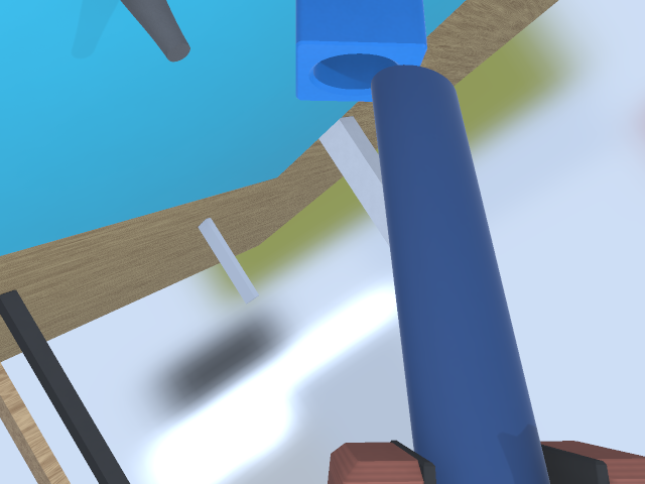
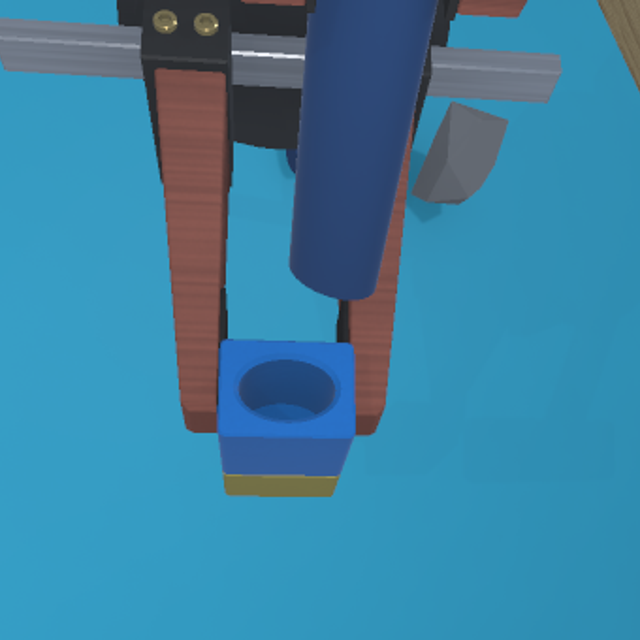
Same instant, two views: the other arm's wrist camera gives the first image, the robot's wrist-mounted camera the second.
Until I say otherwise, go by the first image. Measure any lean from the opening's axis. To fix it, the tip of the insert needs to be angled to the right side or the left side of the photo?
It needs to be angled to the right side.
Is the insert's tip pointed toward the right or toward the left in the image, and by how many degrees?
Toward the left, 3.2°
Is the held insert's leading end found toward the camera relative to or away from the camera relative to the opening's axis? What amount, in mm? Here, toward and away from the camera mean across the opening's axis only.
Toward, 12.3 mm
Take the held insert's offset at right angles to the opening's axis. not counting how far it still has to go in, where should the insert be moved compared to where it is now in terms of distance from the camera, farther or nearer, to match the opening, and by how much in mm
farther, 12.3 mm
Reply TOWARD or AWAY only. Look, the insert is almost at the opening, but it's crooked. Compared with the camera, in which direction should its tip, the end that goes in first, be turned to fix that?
TOWARD
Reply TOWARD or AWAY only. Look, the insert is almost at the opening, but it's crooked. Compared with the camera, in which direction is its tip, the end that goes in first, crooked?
AWAY
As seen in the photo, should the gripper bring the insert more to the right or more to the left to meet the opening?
It should bring it more to the left.
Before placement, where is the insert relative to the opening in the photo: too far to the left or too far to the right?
It's too far to the right.
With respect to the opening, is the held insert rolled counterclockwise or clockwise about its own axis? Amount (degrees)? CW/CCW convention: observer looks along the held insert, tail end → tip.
Clockwise, 24.8 degrees
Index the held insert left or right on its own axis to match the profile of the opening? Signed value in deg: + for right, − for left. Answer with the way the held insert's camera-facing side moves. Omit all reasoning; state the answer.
-24.8
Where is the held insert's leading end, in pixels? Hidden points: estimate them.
x=413, y=88
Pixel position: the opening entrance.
x=356, y=76
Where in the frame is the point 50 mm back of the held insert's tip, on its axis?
x=479, y=453
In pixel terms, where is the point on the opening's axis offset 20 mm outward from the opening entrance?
x=360, y=174
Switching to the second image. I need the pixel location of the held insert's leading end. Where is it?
x=332, y=277
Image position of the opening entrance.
x=287, y=387
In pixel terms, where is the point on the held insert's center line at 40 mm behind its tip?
x=365, y=49
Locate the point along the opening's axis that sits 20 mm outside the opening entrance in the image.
x=292, y=336
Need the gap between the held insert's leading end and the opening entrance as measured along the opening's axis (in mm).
12.2 mm
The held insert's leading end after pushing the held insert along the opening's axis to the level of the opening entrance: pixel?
x=325, y=312
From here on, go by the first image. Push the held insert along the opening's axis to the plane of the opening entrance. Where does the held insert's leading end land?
x=408, y=21
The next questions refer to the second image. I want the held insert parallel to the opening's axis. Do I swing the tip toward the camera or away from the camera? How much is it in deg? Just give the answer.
Away, 12.2 degrees
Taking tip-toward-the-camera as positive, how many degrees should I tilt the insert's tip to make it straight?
-12.2 degrees
